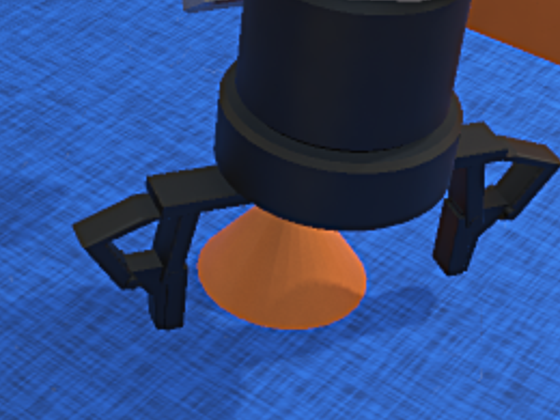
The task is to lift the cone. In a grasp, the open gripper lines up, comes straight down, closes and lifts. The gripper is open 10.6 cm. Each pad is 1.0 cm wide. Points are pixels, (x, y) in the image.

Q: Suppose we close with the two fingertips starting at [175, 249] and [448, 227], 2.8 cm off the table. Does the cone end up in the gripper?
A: No.
